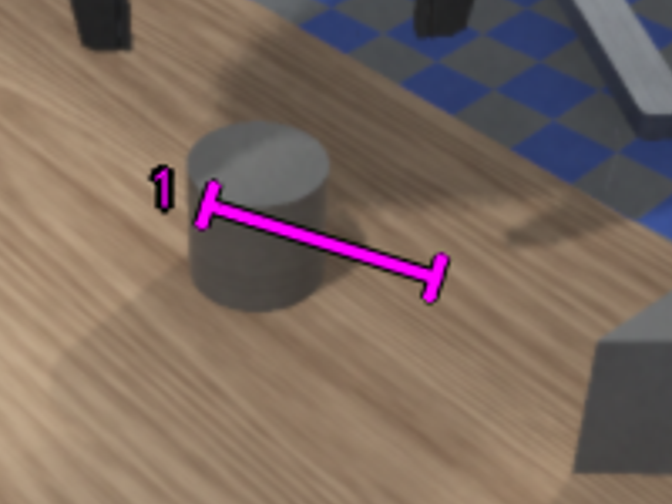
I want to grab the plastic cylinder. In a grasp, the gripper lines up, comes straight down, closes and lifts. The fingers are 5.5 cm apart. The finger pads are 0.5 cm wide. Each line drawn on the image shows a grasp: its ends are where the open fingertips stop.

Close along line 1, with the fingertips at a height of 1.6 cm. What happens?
A finger hits the plastic cylinder on the way in.
